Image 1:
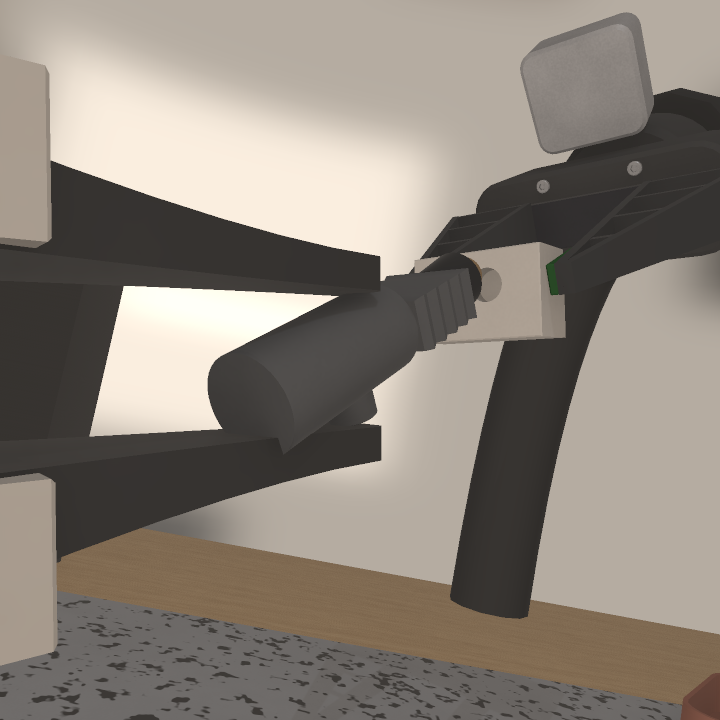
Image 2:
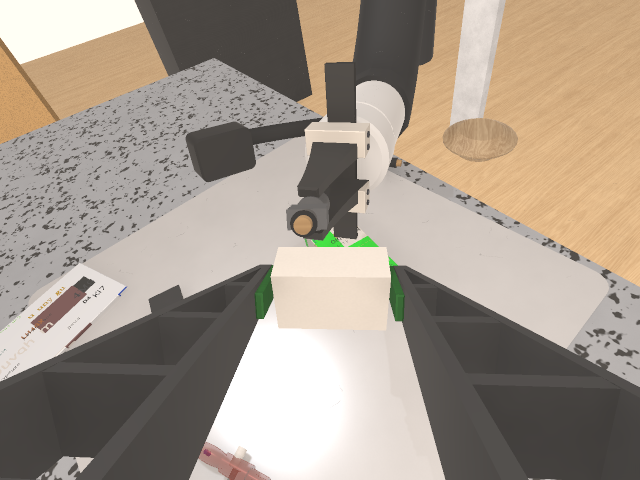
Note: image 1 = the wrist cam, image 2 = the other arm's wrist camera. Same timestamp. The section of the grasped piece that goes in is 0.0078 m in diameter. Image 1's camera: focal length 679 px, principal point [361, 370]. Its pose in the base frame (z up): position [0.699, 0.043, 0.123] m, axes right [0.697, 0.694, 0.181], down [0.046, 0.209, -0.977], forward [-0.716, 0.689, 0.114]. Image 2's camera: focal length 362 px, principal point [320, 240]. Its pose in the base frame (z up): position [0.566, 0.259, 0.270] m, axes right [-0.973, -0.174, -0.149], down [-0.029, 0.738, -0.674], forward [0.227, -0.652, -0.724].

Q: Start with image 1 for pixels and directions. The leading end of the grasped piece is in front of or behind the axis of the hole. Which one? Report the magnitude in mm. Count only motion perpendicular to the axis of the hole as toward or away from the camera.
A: 9.9 mm in front

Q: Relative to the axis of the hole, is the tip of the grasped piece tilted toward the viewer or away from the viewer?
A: Away

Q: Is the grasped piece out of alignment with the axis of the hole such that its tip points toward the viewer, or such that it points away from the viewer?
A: Away

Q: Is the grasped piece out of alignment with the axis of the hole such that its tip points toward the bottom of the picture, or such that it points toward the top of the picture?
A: Up

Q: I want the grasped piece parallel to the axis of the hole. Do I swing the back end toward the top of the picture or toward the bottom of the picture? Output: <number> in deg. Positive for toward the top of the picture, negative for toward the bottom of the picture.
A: +21
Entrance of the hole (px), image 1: [486, 284]
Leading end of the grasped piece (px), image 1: [466, 274]
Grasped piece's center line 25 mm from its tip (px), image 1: [407, 310]
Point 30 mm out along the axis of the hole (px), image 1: [424, 274]
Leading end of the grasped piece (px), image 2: [302, 226]
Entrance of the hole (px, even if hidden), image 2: [322, 267]
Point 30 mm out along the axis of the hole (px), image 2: [325, 222]
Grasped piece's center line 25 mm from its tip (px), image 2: [308, 216]
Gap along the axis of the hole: 28.9 mm
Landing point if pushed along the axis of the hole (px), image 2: [294, 269]
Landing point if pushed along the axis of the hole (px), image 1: [522, 285]

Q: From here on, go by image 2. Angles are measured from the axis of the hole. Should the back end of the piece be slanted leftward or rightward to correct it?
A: It should be slanted leftward.

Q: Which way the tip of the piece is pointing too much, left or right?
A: It points too much to the left.
